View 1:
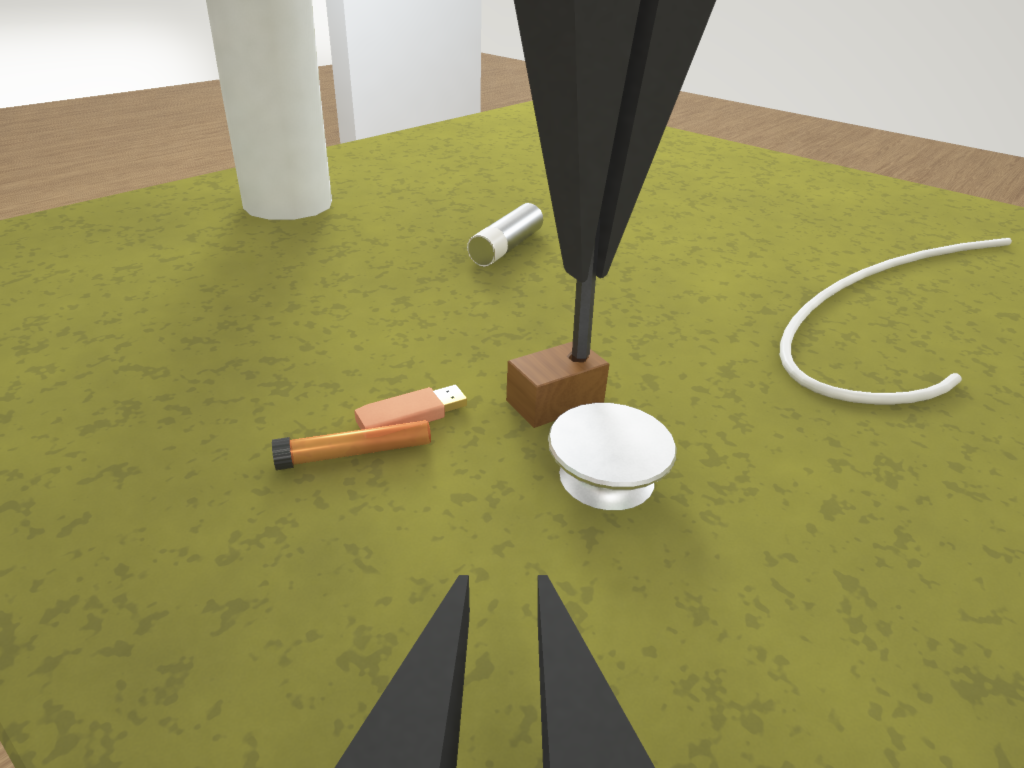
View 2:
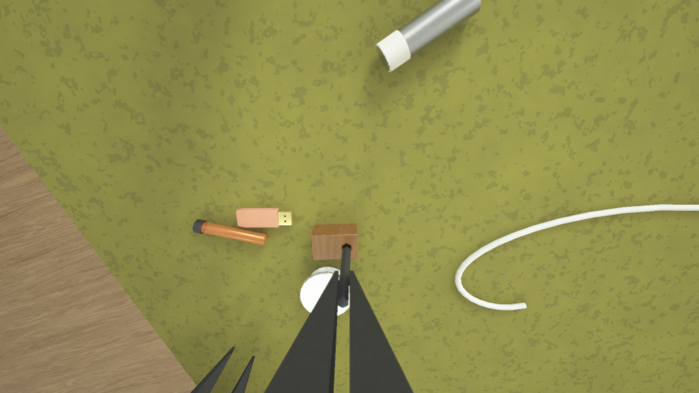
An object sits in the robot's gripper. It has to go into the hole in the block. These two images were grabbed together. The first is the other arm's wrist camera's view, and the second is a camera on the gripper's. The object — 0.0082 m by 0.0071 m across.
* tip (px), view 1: [580, 355]
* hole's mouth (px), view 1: [578, 356]
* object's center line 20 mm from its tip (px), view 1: [583, 316]
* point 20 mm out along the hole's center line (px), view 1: [582, 318]
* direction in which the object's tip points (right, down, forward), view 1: [-0.01, 0.82, 0.57]
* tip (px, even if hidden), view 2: [346, 250]
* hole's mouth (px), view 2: [346, 248]
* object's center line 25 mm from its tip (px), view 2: [345, 267]
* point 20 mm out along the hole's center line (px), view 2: [346, 261]
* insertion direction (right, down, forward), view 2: [0.00, -0.31, 0.95]
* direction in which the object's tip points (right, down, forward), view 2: [0.03, -0.30, 0.95]
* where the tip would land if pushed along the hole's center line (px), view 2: [346, 249]
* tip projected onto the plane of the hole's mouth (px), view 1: [580, 358]
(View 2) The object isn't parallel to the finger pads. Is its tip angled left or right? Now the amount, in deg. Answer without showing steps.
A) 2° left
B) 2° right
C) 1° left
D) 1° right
B
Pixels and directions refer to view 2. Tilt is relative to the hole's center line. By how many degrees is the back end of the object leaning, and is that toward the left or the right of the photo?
2°, toward the left.
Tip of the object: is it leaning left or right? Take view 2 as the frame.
Right.
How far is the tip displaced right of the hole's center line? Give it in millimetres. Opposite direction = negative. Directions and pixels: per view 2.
0
